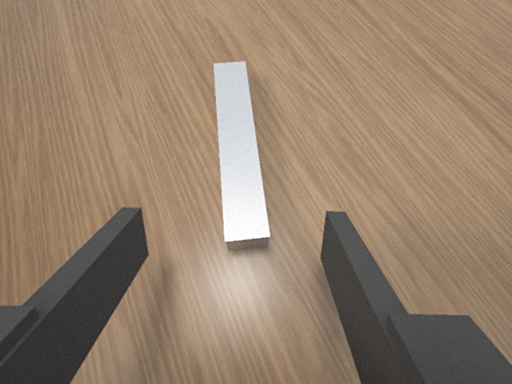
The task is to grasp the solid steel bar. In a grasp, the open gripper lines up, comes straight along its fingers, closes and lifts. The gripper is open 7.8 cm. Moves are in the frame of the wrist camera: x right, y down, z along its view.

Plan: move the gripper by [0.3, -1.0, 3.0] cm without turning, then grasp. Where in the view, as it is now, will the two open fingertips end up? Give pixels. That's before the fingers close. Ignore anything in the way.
[171, 206] and [315, 209]

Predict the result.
It slips out of the fingers as they lift.

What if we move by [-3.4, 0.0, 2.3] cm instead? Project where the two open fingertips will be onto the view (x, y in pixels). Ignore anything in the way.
[96, 225] and [246, 228]

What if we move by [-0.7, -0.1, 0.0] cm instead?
[128, 229] and [306, 232]

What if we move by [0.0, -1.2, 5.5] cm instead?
[179, 200] and [302, 202]

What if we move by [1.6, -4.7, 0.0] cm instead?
[182, 124] and [360, 128]

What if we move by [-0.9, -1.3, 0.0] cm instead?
[125, 202] and [303, 205]
